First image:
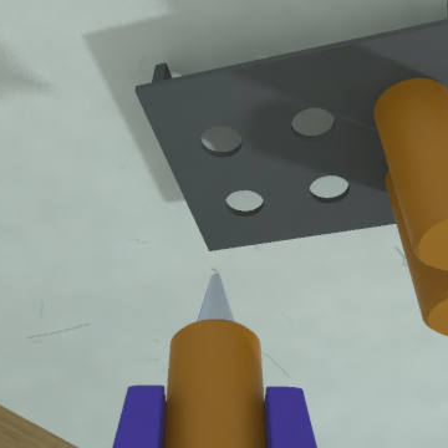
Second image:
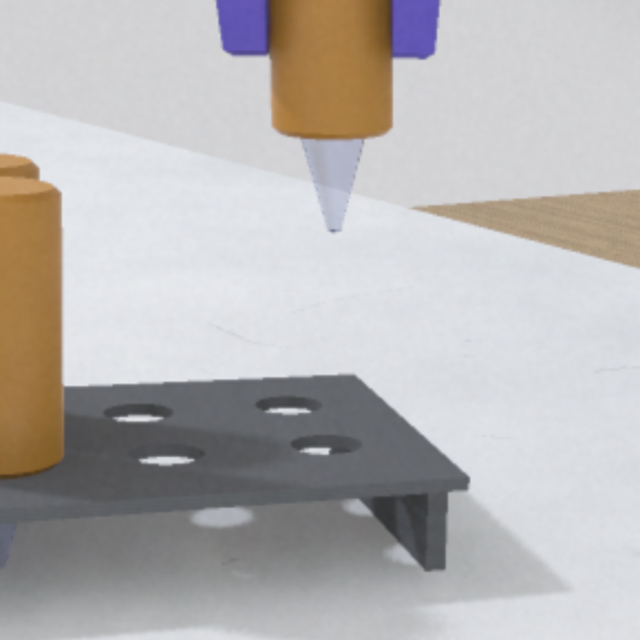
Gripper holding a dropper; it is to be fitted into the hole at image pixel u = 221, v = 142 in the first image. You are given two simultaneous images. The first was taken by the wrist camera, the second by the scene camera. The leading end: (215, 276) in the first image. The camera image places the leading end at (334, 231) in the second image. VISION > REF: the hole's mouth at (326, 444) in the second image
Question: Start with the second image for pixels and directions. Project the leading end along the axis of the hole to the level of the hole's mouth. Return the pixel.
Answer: (329, 422)
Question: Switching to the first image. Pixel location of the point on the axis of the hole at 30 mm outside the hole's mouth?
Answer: (216, 239)
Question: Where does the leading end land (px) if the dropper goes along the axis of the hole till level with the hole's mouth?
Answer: (220, 177)
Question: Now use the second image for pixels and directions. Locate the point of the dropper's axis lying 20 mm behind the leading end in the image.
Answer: (332, 100)
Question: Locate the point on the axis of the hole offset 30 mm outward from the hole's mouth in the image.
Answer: (331, 247)
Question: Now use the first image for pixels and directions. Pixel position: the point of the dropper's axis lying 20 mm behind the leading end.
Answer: (215, 365)
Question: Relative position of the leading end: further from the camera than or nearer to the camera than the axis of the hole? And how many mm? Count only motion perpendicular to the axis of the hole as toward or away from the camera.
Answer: 12.6 mm further
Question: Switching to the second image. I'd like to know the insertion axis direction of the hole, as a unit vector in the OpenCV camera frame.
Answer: [-0.07, 0.97, 0.22]
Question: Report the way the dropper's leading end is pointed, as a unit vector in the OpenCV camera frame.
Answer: [-0.03, 0.97, 0.24]
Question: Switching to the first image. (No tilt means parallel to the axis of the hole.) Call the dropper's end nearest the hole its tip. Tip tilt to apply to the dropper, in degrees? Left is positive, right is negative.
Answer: -2°
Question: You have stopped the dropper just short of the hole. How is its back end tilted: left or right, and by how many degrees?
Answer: Right, 2°
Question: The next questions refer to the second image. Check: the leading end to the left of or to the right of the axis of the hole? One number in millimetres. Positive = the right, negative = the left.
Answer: 0.4
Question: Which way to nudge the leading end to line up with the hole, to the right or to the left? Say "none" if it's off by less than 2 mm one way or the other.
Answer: none
